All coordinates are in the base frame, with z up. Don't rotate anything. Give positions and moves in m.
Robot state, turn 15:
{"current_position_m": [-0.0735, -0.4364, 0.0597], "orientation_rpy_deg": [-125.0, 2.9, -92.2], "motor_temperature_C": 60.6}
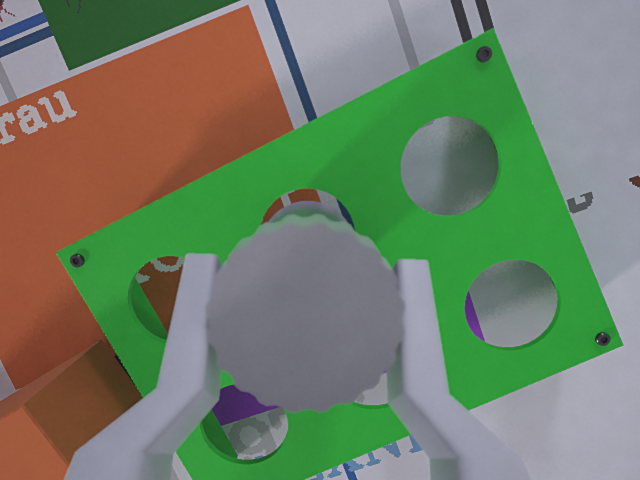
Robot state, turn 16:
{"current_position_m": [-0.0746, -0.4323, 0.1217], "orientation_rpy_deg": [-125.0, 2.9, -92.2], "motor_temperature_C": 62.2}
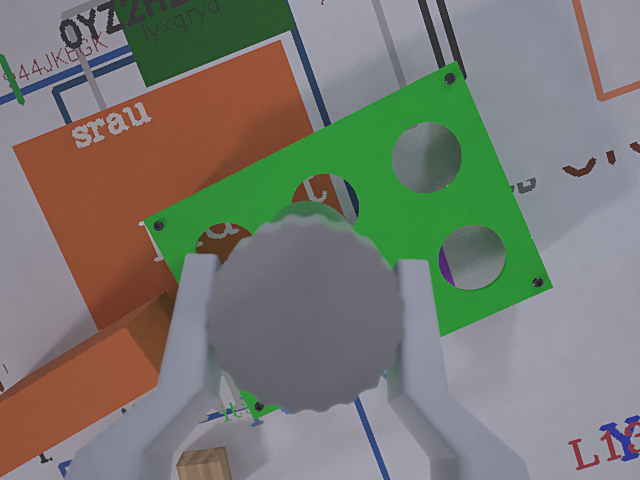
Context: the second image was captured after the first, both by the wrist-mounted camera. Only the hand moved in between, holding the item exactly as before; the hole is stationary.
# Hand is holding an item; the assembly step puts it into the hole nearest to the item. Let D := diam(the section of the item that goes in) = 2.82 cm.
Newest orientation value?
[-125.0, 2.9, -92.2]

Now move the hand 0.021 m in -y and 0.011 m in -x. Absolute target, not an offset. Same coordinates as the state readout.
[-0.0856, -0.4533, 0.1217]

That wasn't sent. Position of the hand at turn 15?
[-0.0735, -0.4364, 0.0597]
